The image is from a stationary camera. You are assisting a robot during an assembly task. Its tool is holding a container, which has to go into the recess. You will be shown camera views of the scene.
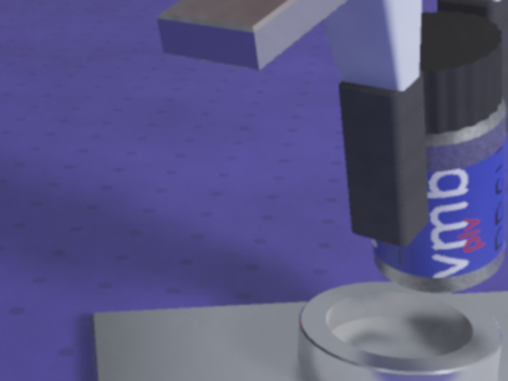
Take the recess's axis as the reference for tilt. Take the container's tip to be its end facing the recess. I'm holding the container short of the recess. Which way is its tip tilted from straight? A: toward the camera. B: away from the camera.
B

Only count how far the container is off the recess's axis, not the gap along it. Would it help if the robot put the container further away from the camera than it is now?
No

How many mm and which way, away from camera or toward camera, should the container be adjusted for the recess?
14 mm toward the camera.

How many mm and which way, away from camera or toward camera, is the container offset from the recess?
14 mm away from the camera.

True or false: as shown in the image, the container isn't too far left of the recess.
True

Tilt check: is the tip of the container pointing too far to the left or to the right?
right
